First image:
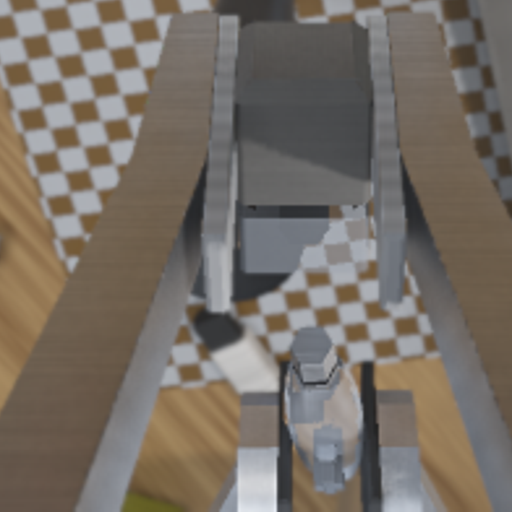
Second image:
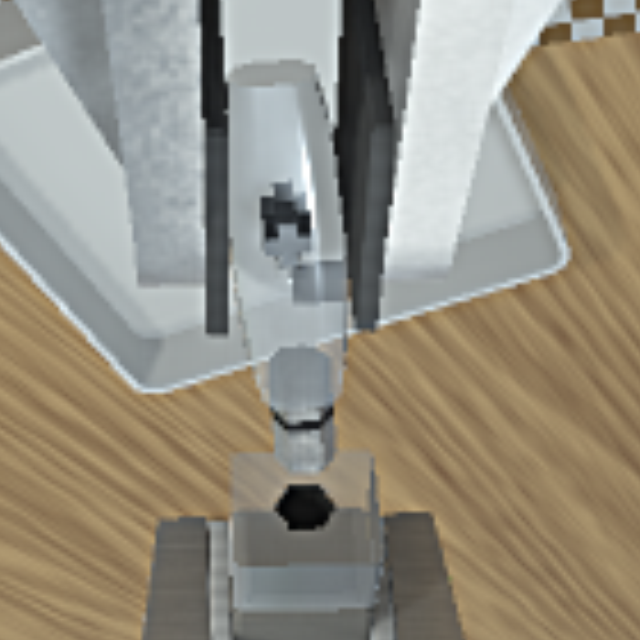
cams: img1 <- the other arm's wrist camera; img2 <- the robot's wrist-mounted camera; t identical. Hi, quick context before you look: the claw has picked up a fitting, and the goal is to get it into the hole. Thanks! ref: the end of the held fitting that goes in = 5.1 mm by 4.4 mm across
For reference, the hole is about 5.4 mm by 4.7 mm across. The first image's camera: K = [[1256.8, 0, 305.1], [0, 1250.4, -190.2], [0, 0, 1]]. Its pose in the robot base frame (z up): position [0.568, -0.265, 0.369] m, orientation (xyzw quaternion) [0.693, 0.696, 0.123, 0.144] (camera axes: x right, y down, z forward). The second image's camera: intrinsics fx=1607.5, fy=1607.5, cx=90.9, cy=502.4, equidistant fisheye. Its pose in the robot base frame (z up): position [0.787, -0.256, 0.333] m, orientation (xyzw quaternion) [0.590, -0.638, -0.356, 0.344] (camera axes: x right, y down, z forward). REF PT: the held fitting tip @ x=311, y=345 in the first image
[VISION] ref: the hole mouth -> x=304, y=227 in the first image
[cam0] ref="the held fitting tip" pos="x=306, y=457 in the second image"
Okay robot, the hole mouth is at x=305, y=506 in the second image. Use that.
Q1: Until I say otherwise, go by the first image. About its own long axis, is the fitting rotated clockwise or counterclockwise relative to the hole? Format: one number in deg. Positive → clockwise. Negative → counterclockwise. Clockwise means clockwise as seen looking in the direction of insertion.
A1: 0.0
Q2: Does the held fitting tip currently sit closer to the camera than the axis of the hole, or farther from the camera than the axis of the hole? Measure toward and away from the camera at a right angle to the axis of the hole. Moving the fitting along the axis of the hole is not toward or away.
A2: closer
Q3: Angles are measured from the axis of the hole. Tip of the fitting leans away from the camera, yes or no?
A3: No
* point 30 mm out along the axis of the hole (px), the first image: x=305, y=414
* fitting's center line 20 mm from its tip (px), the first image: x=325, y=417
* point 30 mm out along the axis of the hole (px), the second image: x=320, y=280
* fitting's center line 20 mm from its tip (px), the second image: x=288, y=247
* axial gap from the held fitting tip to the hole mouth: 13 mm
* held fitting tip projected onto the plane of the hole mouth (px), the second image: x=300, y=545
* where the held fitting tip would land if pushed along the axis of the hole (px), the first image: x=311, y=257
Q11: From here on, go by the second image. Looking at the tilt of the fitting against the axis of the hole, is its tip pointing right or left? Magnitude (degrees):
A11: 6.7° right
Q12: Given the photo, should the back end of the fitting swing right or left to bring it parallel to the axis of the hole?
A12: right
